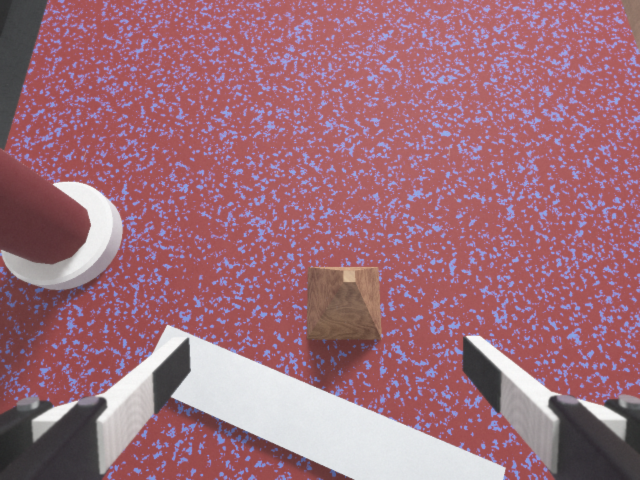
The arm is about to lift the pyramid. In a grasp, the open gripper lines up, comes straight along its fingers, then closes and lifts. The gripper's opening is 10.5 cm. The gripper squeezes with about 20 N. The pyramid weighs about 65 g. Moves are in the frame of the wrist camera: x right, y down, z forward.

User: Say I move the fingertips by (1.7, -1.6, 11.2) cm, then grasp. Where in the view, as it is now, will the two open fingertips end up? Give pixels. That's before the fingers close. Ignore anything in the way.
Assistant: (270, 283) and (428, 282)

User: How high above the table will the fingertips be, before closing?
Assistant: 5.9 cm

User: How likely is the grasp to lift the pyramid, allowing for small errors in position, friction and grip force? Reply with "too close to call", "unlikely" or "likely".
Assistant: likely

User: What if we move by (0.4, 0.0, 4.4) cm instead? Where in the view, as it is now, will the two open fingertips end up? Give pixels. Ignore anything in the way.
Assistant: (226, 329) and (438, 328)

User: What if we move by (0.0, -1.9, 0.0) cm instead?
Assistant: (190, 304) and (462, 302)
